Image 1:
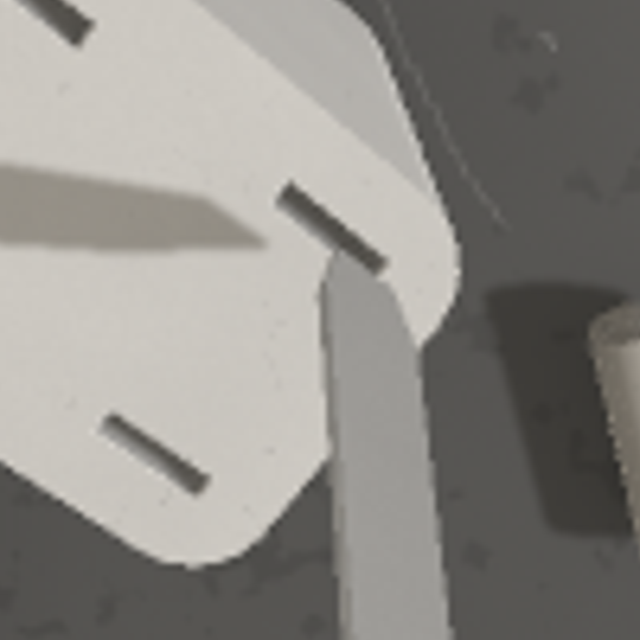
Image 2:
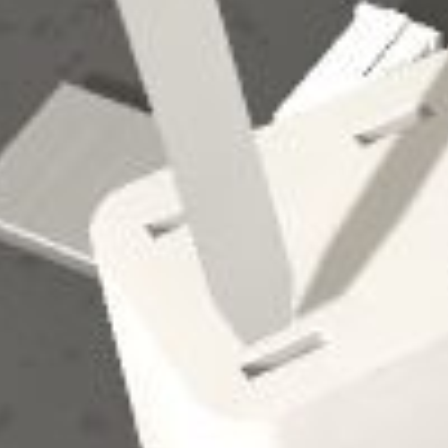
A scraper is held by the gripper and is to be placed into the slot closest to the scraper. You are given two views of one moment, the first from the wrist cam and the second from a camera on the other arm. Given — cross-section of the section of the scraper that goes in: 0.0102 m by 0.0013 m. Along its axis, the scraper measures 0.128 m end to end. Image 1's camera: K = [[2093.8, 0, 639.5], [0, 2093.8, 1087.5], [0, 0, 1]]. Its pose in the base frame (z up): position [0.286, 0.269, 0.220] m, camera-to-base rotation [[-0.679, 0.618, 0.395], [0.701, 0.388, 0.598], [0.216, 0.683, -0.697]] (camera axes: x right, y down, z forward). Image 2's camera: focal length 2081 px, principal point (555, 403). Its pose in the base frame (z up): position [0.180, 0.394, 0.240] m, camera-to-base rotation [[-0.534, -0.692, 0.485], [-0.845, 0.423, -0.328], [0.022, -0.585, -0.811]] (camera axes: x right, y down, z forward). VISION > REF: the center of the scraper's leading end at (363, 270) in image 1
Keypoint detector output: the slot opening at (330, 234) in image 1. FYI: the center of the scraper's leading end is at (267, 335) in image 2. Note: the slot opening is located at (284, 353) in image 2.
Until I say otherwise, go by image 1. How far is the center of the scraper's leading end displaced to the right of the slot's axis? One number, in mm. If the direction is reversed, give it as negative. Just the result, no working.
2.0

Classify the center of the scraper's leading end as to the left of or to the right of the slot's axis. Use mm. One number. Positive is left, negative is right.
-2.0

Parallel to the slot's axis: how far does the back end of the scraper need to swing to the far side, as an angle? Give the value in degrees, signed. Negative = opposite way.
-8

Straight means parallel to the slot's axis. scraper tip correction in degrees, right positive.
-6

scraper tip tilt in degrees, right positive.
6
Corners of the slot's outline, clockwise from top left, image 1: (288, 183), (387, 262), (370, 283), (271, 205)
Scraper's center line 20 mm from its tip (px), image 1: (376, 403)
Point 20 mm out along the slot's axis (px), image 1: (356, 328)
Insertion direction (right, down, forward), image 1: [-0.22, -0.68, 0.70]
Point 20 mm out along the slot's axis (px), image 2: (270, 253)
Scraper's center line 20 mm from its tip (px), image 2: (232, 217)
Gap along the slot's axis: 6.2 mm
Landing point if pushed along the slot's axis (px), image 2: (272, 365)
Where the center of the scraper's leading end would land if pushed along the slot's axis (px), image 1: (355, 242)

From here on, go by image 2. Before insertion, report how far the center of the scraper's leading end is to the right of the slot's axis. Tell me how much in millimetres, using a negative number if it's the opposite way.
-1.8
